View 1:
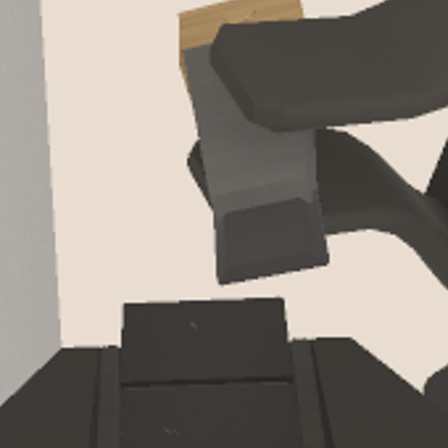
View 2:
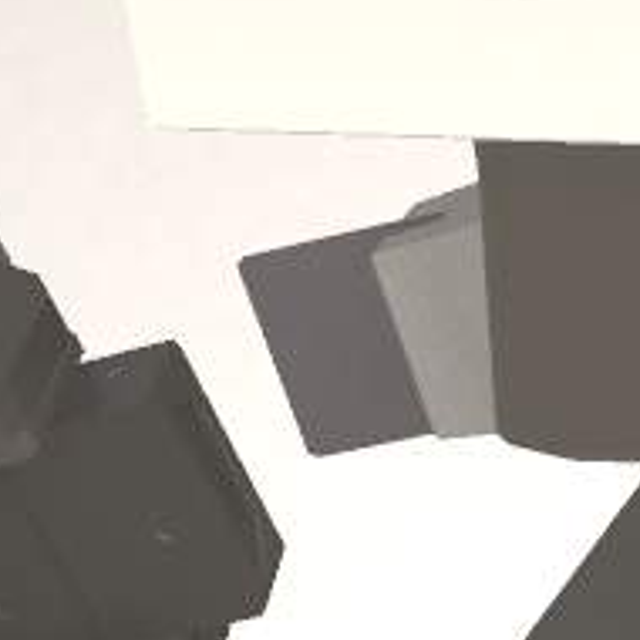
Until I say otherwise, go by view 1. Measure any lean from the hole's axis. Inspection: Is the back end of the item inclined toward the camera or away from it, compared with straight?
The back end is inclined 4° away from the camera.
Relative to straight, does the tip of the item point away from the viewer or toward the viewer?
toward
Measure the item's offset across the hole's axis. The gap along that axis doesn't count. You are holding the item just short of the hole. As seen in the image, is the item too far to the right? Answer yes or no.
Yes
